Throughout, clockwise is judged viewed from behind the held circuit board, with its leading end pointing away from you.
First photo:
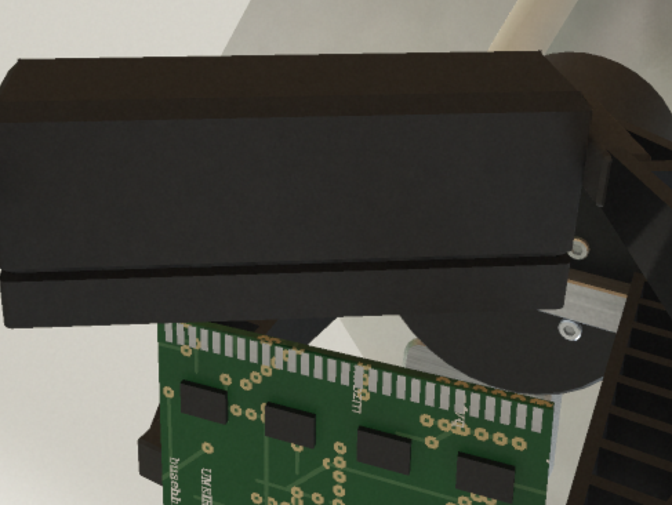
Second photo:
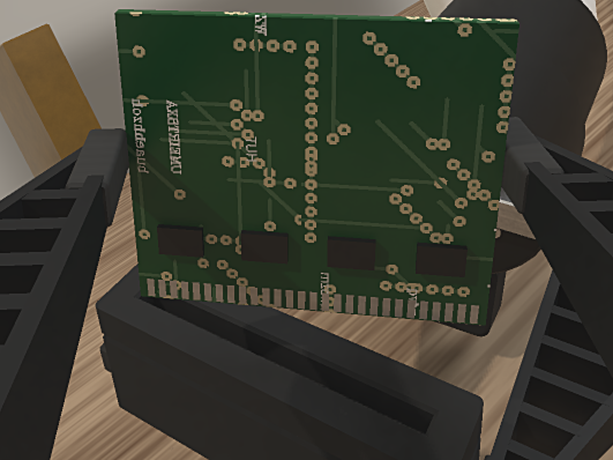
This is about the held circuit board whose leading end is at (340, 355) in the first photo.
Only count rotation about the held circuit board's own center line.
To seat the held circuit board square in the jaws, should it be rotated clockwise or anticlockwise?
Anticlockwise
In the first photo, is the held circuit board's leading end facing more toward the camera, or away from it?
Toward
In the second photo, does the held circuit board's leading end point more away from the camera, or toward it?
Away
